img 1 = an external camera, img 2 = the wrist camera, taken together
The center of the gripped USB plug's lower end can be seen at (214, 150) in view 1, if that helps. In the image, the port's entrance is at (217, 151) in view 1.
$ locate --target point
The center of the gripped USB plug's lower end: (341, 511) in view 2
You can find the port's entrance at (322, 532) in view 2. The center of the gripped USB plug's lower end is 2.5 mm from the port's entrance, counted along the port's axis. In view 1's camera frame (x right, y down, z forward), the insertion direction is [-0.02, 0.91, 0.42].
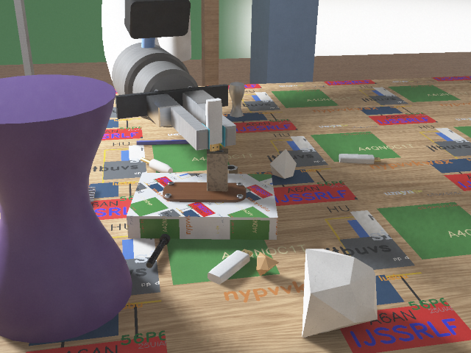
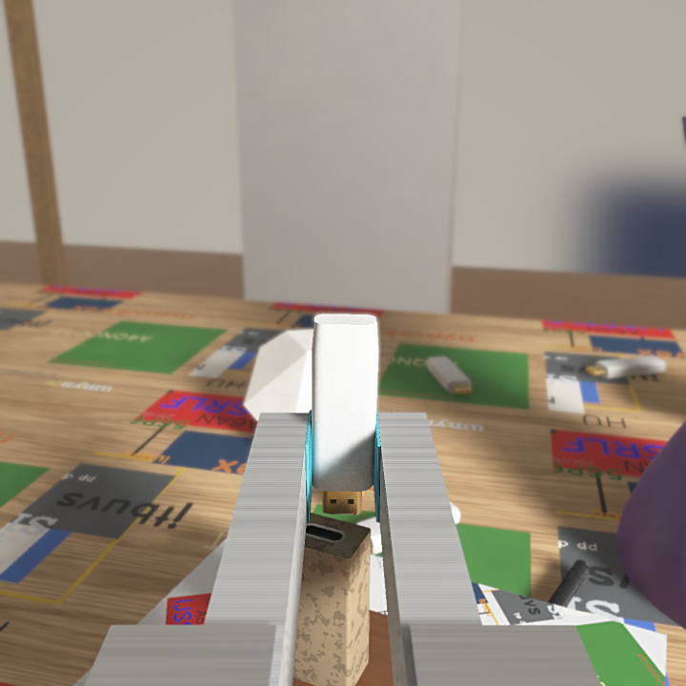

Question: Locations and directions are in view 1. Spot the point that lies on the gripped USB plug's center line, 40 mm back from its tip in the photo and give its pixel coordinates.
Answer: (213, 103)

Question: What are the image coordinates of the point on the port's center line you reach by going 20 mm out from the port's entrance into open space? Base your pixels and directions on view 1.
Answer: (217, 128)

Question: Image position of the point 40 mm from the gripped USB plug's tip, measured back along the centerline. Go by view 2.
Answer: (345, 333)

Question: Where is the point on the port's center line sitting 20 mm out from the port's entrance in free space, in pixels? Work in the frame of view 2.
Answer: (321, 446)

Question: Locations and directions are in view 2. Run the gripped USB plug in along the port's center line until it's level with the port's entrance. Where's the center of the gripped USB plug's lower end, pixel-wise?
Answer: (341, 522)

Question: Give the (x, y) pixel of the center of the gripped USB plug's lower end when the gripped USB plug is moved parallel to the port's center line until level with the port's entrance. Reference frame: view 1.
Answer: (214, 153)

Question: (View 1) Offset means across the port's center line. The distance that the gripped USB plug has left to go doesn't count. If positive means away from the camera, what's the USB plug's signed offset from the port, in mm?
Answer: -5.3 mm

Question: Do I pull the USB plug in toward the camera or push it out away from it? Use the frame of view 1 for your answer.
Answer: Push it out away from the camera, 5.3 mm.

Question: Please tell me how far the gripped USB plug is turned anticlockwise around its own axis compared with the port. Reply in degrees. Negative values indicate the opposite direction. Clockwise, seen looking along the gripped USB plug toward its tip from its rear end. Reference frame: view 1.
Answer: 24

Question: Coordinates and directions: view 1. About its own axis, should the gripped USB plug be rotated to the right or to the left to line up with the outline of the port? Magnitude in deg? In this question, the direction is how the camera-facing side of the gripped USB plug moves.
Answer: left, 24 degrees

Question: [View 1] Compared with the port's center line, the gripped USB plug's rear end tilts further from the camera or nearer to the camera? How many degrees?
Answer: further, 1 degree

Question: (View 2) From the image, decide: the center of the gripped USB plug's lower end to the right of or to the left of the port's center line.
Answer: right

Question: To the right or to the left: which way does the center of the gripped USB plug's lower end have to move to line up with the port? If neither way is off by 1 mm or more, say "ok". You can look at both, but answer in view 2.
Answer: left
